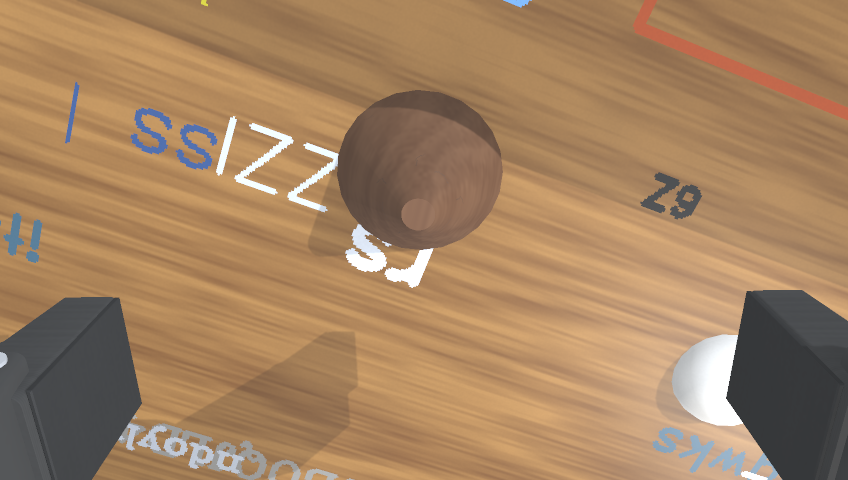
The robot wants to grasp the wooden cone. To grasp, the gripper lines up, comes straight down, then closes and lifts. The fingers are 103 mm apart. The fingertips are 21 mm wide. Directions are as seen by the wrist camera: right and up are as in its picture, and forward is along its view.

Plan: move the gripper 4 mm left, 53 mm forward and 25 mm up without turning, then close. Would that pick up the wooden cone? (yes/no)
no

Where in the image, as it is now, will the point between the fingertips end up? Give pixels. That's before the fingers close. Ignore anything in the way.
(415, 216)
